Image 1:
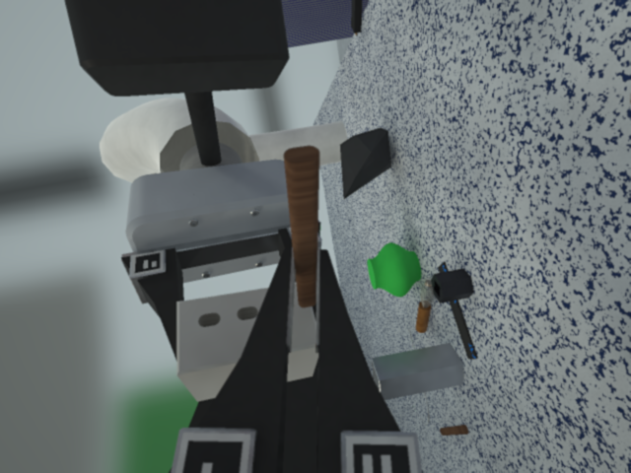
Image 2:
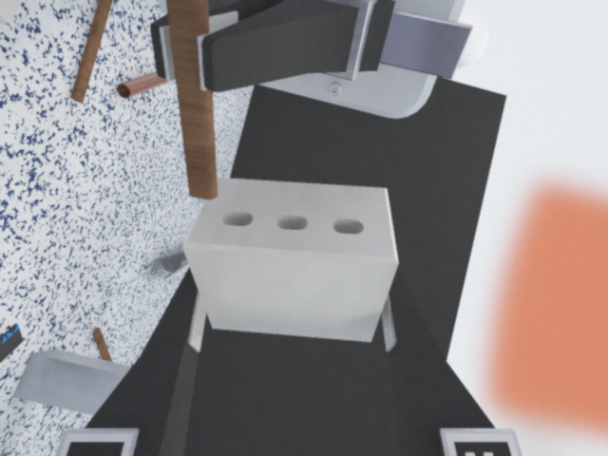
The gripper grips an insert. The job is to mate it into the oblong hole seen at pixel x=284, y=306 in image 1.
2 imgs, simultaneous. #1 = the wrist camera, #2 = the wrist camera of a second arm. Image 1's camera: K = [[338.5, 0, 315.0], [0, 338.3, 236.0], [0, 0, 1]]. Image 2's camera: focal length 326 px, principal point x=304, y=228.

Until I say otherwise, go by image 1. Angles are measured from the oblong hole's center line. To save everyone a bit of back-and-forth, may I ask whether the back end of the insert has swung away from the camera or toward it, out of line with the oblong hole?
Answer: Toward
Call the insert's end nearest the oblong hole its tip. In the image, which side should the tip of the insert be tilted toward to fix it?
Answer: Left
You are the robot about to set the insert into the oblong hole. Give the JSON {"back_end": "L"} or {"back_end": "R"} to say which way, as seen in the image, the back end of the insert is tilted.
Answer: {"back_end": "L"}
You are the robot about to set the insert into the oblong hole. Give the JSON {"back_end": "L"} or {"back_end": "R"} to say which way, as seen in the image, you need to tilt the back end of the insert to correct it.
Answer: {"back_end": "R"}
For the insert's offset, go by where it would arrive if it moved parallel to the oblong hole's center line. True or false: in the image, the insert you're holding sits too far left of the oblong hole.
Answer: False
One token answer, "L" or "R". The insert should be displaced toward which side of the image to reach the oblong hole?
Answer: L
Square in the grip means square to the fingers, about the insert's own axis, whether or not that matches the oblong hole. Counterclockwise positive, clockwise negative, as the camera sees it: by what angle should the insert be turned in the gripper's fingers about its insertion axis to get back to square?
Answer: -12.4°
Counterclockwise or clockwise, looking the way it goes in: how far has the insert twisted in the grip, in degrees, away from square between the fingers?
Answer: counterclockwise, 12.4 degrees
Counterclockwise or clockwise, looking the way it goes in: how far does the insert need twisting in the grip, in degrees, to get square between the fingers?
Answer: clockwise, 12.4 degrees
